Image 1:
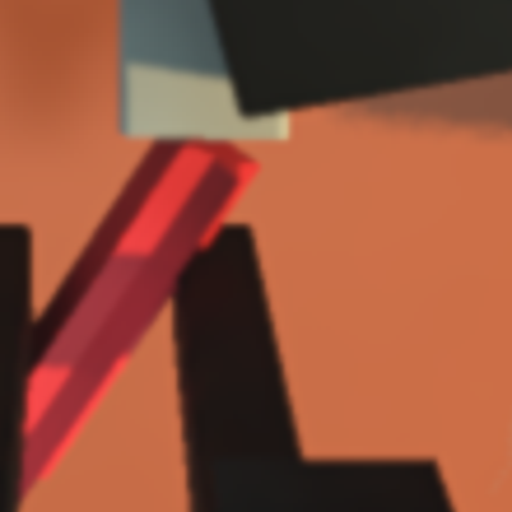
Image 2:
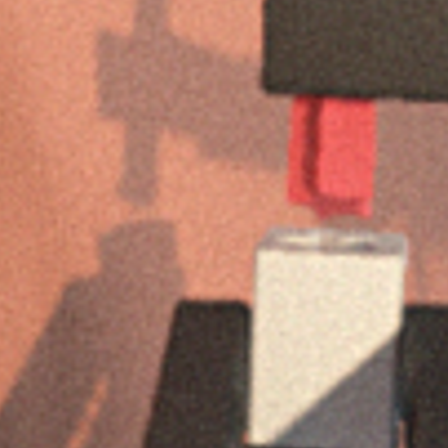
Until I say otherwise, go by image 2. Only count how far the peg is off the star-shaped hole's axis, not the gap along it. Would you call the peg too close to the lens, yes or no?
Yes
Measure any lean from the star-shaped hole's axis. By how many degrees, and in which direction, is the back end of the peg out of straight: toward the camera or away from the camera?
30°, away from the camera
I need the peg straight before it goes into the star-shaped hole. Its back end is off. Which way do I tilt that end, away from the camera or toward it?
Toward the camera.
